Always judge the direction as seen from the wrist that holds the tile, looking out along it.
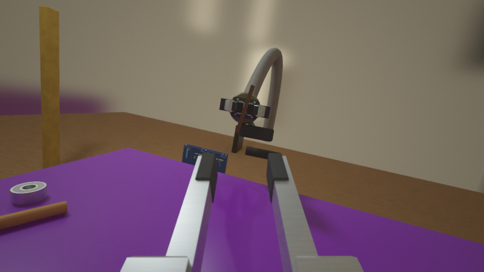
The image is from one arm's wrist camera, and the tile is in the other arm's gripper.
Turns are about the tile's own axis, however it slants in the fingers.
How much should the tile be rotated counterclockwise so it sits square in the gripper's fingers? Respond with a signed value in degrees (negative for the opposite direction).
-9
